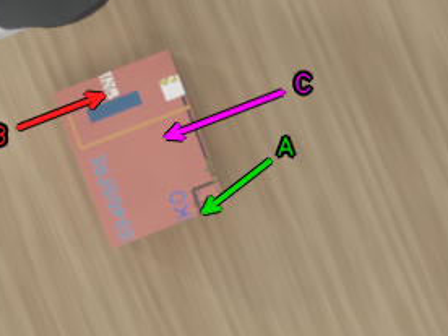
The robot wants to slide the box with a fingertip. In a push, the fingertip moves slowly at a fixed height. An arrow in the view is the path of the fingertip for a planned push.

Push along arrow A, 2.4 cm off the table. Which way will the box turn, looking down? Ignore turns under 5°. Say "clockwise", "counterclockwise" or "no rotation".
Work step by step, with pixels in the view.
The push goes from [269, 161] to [204, 211].
In the view, it goes mostly left.
The center of mass is at [141, 147].
The push's line passes below the center of mass.
Pushing left, below the center of mass, turns it clockwise.
Answer: clockwise
